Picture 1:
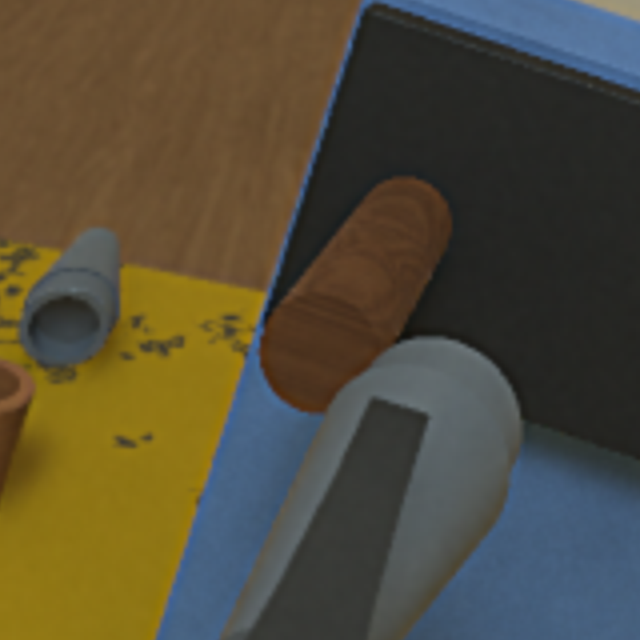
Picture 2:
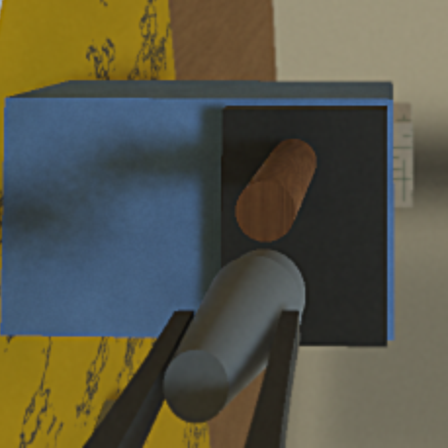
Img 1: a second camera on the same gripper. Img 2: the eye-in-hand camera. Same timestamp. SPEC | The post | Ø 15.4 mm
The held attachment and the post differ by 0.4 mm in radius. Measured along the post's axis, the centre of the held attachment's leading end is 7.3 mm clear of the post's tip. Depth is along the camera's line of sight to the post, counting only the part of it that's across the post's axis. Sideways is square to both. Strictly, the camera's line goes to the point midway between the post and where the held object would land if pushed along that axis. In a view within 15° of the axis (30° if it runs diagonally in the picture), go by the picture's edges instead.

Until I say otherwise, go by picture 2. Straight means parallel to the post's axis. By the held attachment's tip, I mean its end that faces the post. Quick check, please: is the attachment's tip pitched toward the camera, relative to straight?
No
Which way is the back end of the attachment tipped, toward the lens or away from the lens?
Toward the lens
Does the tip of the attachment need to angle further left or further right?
Further left
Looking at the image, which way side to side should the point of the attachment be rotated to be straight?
Left
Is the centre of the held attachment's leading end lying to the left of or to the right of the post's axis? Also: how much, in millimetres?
right, 8.5 mm
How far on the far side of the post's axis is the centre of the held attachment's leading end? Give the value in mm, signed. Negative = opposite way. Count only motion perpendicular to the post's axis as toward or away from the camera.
14.9
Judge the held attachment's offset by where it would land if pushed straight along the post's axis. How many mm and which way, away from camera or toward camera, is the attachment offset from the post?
14.9 mm away from the camera.
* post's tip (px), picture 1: (319, 353)
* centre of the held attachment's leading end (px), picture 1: (438, 421)
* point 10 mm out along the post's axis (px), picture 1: (292, 394)
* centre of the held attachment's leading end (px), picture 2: (263, 293)
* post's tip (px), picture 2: (265, 211)
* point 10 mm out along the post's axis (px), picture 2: (256, 226)
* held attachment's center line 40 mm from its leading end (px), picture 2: (200, 380)
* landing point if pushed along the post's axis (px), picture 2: (269, 279)
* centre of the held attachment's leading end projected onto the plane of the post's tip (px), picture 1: (451, 390)
